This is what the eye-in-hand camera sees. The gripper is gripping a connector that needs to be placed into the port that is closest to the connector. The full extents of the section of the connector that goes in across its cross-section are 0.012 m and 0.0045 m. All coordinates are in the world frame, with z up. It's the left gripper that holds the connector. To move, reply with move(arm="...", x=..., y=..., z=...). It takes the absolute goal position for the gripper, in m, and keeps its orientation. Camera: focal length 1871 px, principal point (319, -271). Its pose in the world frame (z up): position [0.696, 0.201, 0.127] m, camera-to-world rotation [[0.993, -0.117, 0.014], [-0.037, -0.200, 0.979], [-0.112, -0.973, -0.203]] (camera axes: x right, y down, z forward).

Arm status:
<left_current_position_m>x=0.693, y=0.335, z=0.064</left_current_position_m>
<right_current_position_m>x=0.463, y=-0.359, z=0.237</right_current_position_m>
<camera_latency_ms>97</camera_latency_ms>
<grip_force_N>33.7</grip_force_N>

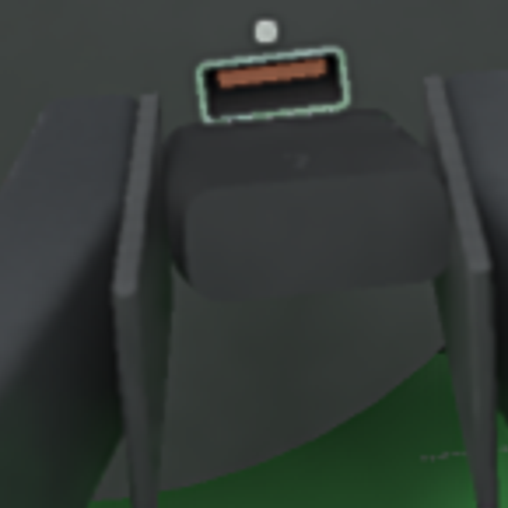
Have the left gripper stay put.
move(arm="left", x=0.693, y=0.335, z=0.064)
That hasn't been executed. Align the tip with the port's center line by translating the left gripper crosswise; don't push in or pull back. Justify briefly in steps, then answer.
Now at x=0.693, y=0.335, z=0.064
Move by x=0.000, y=0.000, z=0.001
x: 0.693 + 0.000 = 0.693
y: 0.335 + 0.000 = 0.335
z: 0.064 + 0.001 = 0.065
Answer: move(arm="left", x=0.693, y=0.335, z=0.065)
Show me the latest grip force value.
33.7 N
